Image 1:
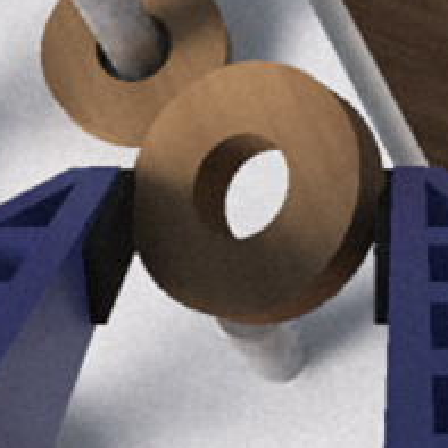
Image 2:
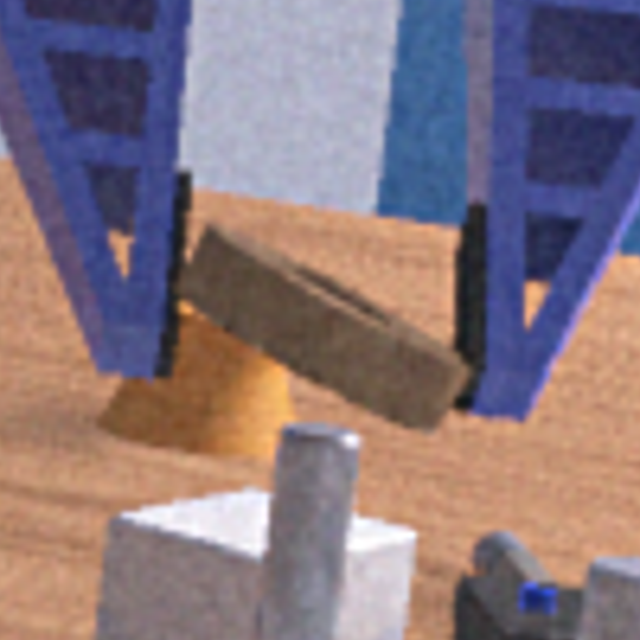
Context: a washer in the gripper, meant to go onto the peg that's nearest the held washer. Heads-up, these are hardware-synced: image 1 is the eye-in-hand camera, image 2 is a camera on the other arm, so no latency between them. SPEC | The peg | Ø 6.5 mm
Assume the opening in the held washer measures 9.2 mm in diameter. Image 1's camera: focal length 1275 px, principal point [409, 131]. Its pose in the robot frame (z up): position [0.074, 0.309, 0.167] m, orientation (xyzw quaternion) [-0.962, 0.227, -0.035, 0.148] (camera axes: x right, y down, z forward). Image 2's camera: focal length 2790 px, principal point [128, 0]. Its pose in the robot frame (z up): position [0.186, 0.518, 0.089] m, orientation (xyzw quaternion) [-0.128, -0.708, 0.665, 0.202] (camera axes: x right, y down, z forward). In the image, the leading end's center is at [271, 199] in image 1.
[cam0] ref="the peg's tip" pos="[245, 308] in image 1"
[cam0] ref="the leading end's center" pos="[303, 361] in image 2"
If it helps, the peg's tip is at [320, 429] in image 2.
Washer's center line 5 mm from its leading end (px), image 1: [243, 187]
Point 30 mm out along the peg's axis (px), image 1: [193, 236]
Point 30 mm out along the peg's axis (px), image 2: [366, 49]
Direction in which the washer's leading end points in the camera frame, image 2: [-0.48, 0.88, 0.02]
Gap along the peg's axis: 0.65 cm
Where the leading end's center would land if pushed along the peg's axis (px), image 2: [293, 447]
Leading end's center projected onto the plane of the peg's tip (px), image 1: [278, 217]

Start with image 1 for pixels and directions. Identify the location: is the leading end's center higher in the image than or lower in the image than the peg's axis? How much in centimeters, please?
Higher, 0.87 cm

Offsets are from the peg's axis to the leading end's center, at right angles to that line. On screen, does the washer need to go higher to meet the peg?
No

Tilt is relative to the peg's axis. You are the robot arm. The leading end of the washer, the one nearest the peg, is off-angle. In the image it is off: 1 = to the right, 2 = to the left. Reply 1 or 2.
1

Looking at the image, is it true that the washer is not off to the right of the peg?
No

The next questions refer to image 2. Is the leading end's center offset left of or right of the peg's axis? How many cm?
Left, 0.19 cm

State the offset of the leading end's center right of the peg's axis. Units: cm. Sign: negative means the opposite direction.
-0.19
